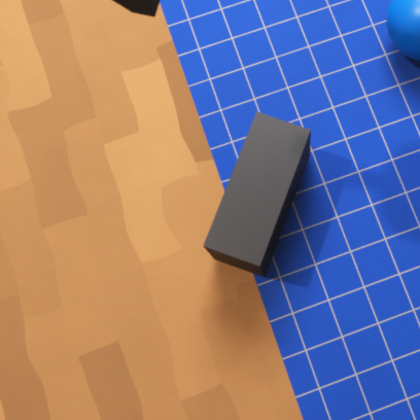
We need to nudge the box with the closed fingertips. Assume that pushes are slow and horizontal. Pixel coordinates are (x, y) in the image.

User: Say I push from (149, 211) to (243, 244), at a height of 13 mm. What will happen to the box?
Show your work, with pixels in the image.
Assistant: In the image, it goes mostly right.
The center of mass is at (260, 197). Projected to the push's height, it's at (262, 201).
The push's line passes below the center of mass.
Pushing right, below the center of mass, turns it counterclockwise.
Answer: It slides, and turns counterclockwise by about 35° (seen from above).
